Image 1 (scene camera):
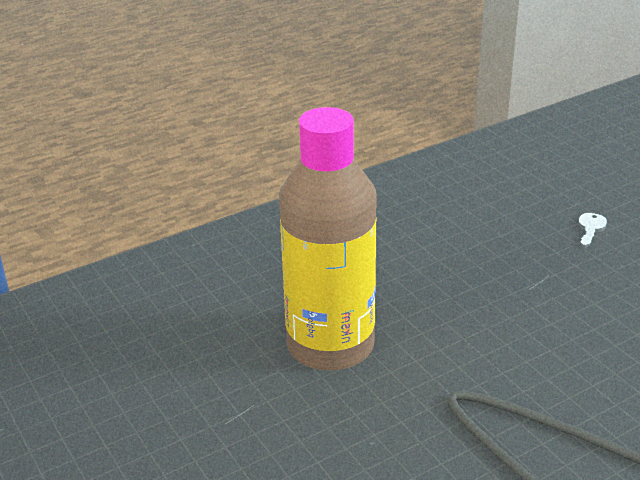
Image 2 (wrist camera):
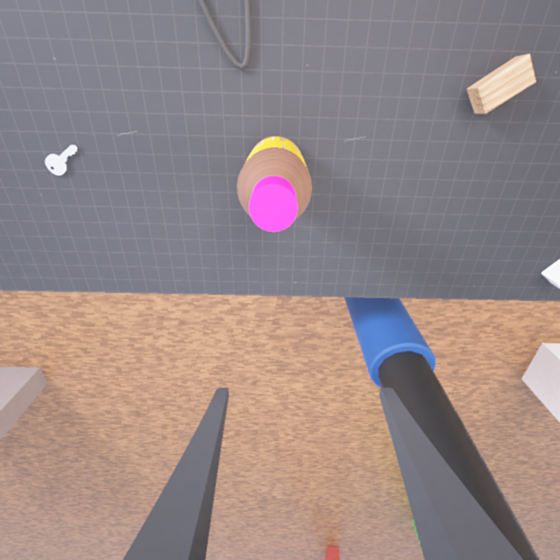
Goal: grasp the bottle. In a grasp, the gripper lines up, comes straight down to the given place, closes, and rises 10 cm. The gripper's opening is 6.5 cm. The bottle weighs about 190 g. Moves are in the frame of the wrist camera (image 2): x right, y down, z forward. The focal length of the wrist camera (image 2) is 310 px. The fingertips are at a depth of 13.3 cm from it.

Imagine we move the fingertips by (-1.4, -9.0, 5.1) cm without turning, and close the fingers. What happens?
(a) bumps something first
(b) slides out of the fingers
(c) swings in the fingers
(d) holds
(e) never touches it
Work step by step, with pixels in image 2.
Open fingertips: (219, 208) and (329, 207)
Their height above the table: 14.5 cm
Way in: clear.
The fingers overlap it by 0.4 cm from their tips.
Width at the pads: 2.7 cm
Once gripped, the pads press on it head-on.
Weight: about 190 g
Center of mass: (275, 177), 0.1 cm horizontally from the middle of where it's gripped
The pads can hold that.
Answer: d
